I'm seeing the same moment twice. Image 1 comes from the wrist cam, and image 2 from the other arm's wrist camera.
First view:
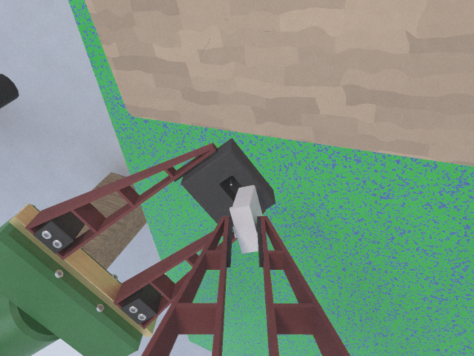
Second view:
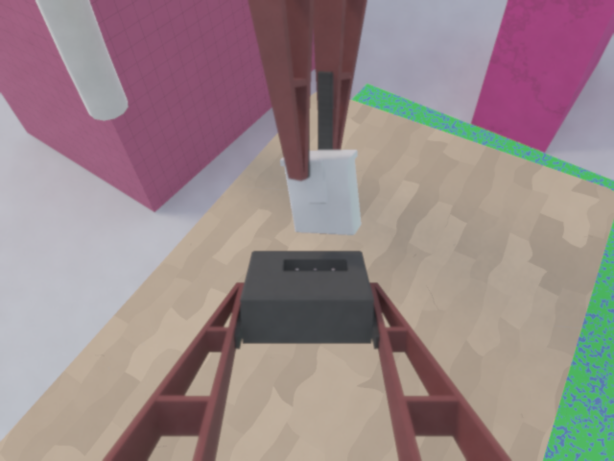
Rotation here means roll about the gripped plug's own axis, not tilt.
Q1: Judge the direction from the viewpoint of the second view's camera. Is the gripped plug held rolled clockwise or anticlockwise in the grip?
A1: anticlockwise

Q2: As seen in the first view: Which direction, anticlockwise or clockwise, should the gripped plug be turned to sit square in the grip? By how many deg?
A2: 14 degrees clockwise

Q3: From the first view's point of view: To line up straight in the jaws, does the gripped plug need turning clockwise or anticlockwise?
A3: clockwise

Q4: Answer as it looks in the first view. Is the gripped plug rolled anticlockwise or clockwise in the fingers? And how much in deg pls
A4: 14 degrees anticlockwise
